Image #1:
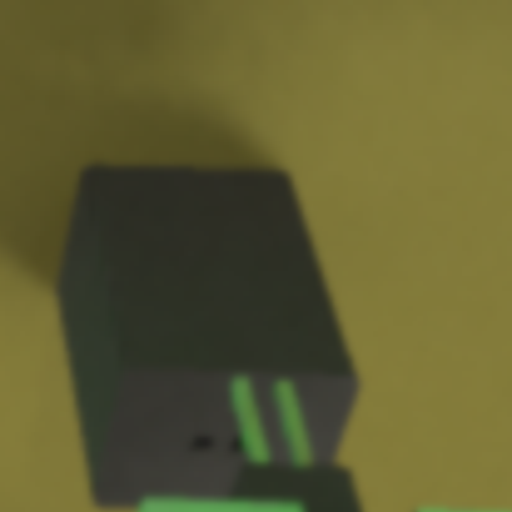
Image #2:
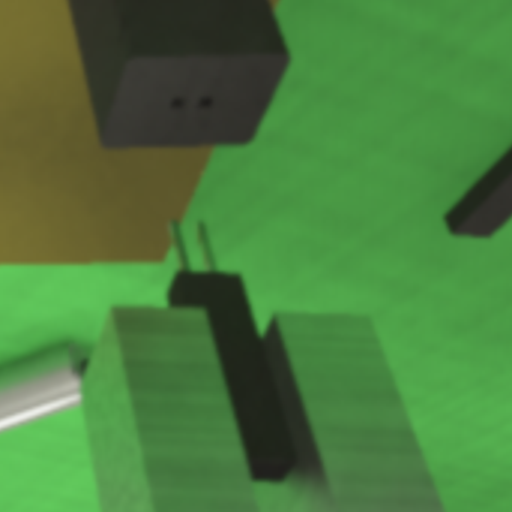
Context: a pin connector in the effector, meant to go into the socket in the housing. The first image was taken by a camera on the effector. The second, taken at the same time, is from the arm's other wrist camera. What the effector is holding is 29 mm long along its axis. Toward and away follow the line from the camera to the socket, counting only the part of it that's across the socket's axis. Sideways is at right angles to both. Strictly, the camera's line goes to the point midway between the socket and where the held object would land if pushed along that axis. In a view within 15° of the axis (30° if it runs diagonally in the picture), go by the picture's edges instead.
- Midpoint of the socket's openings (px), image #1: [221, 444]
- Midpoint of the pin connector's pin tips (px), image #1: [260, 384]
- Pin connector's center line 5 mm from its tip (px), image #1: [276, 445]
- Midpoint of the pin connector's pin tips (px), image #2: [186, 223]
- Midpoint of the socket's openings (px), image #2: [191, 103]
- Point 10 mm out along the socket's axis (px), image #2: [215, 183]
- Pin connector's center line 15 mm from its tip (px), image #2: [218, 339]
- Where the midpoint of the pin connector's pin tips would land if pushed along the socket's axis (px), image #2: [173, 174]
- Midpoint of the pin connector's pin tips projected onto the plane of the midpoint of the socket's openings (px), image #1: [242, 319]
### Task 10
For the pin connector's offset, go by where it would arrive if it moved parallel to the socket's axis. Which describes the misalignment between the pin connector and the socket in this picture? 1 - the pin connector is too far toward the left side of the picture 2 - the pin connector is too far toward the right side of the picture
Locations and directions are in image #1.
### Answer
2
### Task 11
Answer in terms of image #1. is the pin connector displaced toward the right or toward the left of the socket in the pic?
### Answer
toward the right
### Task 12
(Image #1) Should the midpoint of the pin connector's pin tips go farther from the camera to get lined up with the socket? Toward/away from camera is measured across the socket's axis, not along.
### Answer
Yes
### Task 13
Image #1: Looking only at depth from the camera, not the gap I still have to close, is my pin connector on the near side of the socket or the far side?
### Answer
It's on the near side.
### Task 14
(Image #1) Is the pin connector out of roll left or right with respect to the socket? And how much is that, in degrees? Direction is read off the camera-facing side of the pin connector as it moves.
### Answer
Unclear from this view: somewhere between 10° left and 21° right. I'd look again from closer, or from another side.
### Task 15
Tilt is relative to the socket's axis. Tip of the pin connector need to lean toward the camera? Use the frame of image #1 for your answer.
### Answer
No
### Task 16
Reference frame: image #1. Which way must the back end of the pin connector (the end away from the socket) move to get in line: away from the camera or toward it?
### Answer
Toward it
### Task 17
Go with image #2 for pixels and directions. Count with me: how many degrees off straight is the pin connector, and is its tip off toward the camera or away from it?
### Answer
7 degrees, away from the camera.
